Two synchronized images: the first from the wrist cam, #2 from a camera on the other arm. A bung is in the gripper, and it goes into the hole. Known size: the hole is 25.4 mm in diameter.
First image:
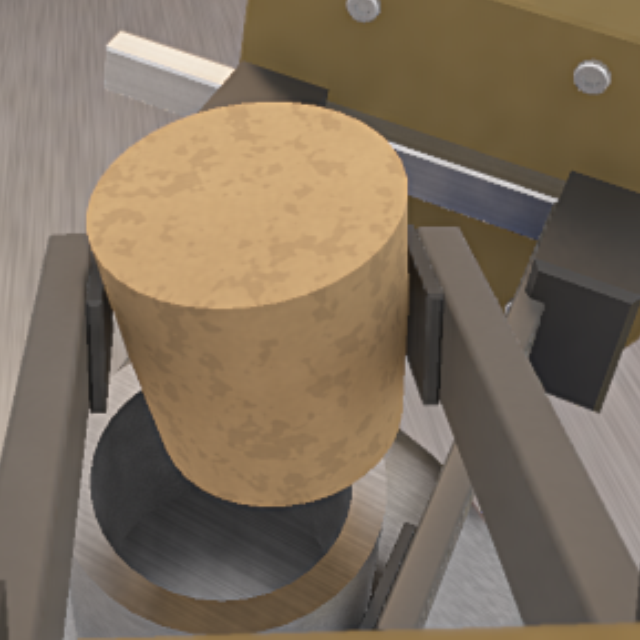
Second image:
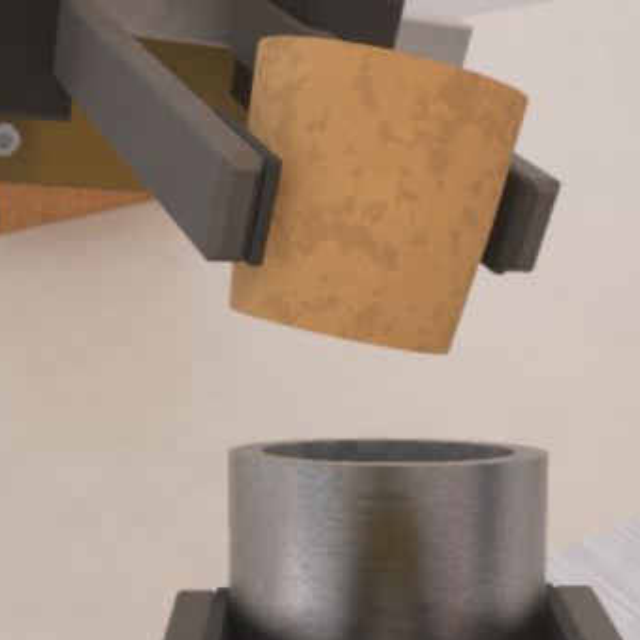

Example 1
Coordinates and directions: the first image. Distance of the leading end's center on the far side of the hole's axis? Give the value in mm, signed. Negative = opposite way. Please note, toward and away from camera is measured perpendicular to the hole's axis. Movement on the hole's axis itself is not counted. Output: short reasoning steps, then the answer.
The first image: leading end at [280, 408], hole at [221, 475]
The second image: leading end at [338, 329], hole at [387, 450]
Let g be the gap along the axis, d the offset away from the first image's camera, and s the offset to the right in the first image
s ≈ 5.3 mm
In the first image it looks 5.9 mm out along the axis: 0.51 g + 0.86 d - 0.03 s = 5.9
In the second image it looks 11.8 mm out along the axis: 1.0 g - 0.08 d - 0.04 s = 11.8
Solving: g = 12.0 mm, d = -0.1 mm
So: -0.1
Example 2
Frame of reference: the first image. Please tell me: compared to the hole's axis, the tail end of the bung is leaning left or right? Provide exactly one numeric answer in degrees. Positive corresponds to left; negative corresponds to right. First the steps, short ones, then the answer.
Leading end at [280, 408]
20 mm back along its center line: [252, 239]
If it were straight, that would be at [289, 267]
The difference has a component of 38.0 px left
At about 12.29 px/mm, that's 38.0 / 12.29 = 3.1 mm
Its tail end leans asin(3.1 / 20) = 9° that way, so its leading end points right
So: 9
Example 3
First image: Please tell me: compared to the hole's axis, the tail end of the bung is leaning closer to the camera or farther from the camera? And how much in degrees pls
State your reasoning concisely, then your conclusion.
Leading end at [280, 408]
20 mm back along its center line: [252, 239]
If it were straight, that would be at [289, 267]
The difference has a component of 30.1 px farther from the camera
At about 9.54 px/mm, that's 30.1 / 9.54 = 3.2 mm
Its tail end leans asin(3.2 / 20) = 9° that way, so its leading end points closer to the camera
So: Farther, 9°
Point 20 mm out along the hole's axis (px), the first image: [222, 352]
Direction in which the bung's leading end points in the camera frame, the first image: [0.14, 0.81, 0.57]
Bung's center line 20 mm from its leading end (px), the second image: [382, 123]
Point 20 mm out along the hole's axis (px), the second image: [388, 249]
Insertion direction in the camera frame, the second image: [0.00, 1.00, 0.09]
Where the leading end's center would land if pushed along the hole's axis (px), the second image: [338, 451]
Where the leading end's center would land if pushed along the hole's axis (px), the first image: [276, 478]
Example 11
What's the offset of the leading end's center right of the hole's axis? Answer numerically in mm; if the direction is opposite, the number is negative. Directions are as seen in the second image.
-4.9
